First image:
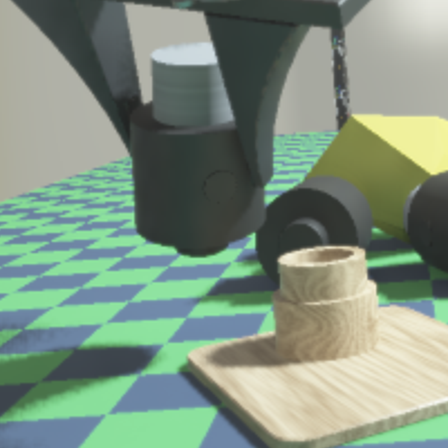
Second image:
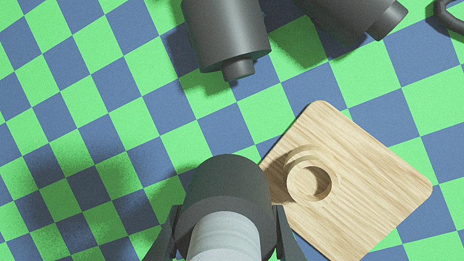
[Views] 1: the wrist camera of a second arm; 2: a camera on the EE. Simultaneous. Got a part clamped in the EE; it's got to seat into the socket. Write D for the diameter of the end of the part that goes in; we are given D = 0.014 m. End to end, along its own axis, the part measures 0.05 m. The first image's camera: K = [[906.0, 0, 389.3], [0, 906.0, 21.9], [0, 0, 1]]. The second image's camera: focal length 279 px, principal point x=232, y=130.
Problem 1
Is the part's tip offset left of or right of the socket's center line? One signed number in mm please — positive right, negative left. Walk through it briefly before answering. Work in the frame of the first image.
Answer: Tip at x=201, y=245, socket at x=322, y=255
Gap along the axis ≈ 2.0 mm
Pushed straight in, it lands at x=202, y=253
Its miss has a component of 119.1 px left
Scale that way ≈ 4.17 px/mm
Offset = 119.1 / 4.17 = 28.6 mm
Answer: -28.6
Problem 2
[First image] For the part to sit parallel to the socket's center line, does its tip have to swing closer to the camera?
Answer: Yes
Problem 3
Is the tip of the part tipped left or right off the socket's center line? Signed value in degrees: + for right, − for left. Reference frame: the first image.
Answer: -3
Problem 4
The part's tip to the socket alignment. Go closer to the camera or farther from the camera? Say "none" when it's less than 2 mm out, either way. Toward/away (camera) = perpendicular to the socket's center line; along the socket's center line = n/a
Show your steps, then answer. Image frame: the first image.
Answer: The first image: tip at x=201, y=245, socket at x=322, y=255
The second image: tip at x=229, y=180, socket at x=312, y=184
Let g be the gap along the axis, d the offset away from the first image's camera, and s the offset to the right in the first image
s ≈ -28.5 mm
In the first image it looks 5.3 mm out along the axis: 0.98 g + 0.2 d + 0.01 s = 5.3
In the second image it looks -5.0 mm out along the axis: 0.34 g - 0.87 d - 0.36 s = -5.0
Solving: g = 2.0 mm, d = 18.3 mm
Answer: Closer
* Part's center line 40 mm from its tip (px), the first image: x=197, y=92
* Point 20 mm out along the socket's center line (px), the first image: x=316, y=170
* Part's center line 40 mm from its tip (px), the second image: x=224, y=251
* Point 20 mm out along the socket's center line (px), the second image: x=315, y=204
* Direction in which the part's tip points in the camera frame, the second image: [0.03, -0.36, 0.93]
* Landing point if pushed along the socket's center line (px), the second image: x=230, y=178
